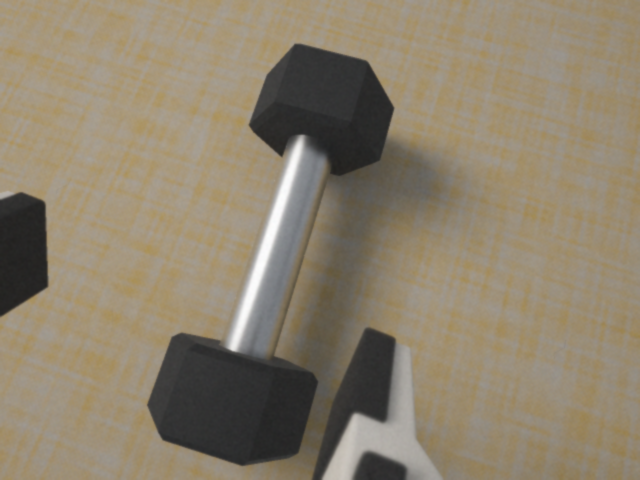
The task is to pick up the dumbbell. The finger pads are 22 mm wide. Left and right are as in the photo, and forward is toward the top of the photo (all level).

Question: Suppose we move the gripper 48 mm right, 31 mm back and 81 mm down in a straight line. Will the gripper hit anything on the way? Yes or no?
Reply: Yes
